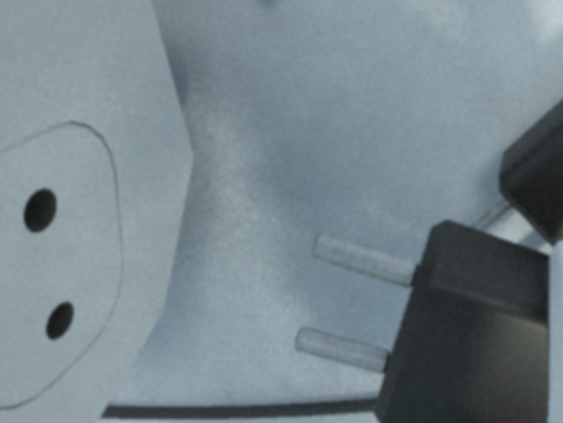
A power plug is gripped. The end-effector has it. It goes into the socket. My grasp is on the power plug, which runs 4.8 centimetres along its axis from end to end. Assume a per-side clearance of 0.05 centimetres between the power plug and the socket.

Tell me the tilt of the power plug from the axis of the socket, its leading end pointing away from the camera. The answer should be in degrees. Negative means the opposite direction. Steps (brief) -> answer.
Leading end at (305, 293)
30 mm back along its center line: (485, 347)
If it were straight, that would be at (486, 347)
The difference has a component of 1.0 px further from the camera
At about 0.73 px/mm, that's 1.0 / 0.73 = 1.4 mm
Its tail end leans asin(1.4 / 30) = 3° that way, so its leading end points nearer to the camera
So: -3

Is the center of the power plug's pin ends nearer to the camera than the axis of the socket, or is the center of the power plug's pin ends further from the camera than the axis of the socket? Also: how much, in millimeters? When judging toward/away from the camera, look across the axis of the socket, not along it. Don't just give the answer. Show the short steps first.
Leading end at (305, 293), socket at (51, 269)
Gap along the axis ≈ 31.8 mm
Pushed straight in, it lands at (86, 228)
Its miss has a component of 18.0 px further from the camera
Scale that way ≈ 4.31 px/mm
Offset = 18.0 / 4.31 = 4.2 mm
So: 4.2 mm further

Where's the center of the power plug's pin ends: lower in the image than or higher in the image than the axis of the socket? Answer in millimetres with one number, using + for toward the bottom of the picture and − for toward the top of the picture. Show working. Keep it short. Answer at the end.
Leading end at (305, 293), socket at (51, 269)
Gap along the axis ≈ 31.8 mm
Pushed straight in, it lands at (86, 228)
Its miss has a component of 49.4 px toward the top of the picture
Scale that way ≈ 7.05 px/mm
Offset = 49.4 / 7.05 = 7.0 mm
So: -7.0
